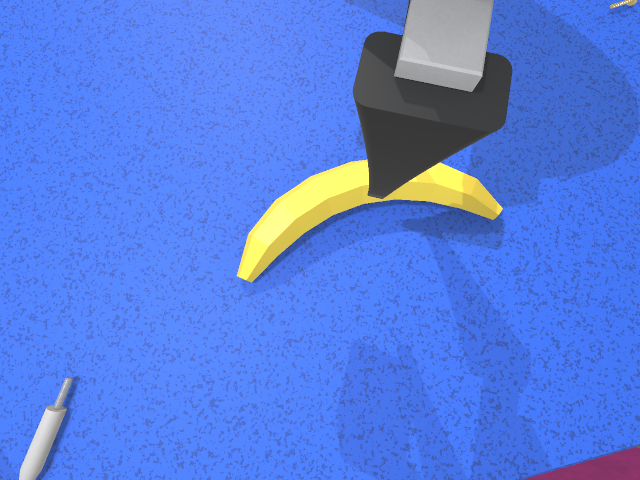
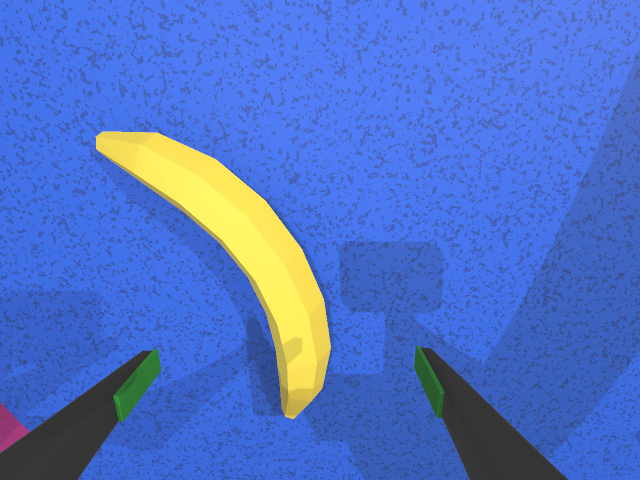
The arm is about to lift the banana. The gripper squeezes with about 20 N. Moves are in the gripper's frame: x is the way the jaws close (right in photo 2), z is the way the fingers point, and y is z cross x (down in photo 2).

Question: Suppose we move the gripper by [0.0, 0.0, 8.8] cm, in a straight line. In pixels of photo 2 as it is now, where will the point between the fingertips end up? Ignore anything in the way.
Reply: [302, 262]

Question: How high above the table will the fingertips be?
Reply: -1.4 cm

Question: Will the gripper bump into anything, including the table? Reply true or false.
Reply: true
